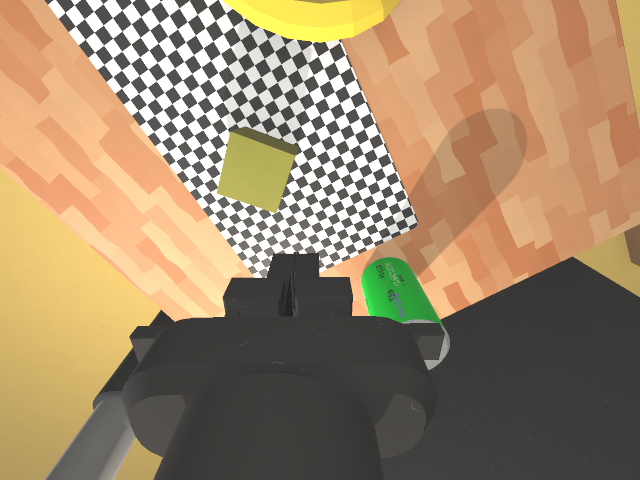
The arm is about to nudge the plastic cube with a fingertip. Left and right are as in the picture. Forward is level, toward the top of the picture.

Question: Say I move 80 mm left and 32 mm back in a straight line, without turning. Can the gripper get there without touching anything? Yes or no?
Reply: Yes
